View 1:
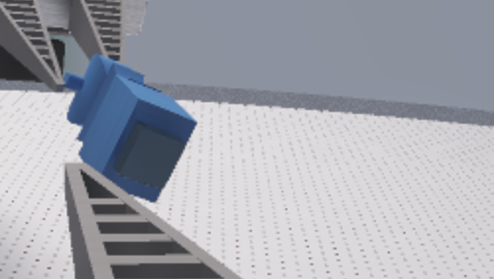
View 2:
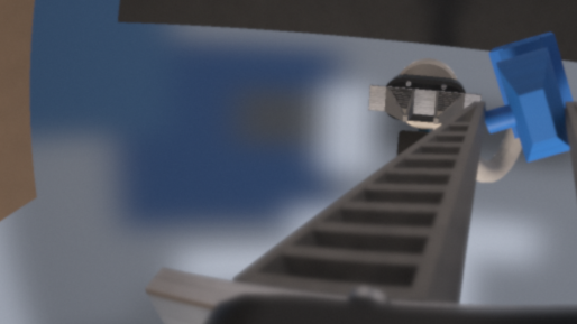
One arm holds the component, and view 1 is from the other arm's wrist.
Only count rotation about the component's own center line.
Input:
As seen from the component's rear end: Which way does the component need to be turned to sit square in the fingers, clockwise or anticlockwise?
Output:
clockwise
